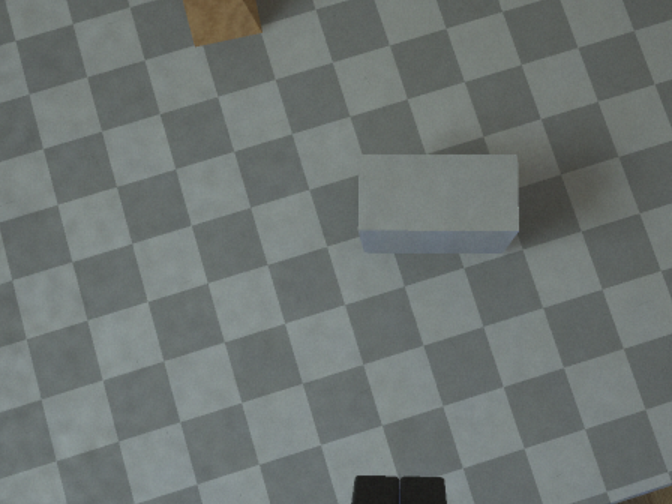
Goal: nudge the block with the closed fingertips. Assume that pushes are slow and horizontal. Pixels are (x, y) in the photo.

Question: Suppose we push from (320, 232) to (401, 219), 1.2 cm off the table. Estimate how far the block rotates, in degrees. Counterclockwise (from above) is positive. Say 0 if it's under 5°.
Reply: 0

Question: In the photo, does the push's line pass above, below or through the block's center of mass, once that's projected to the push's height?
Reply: Through it
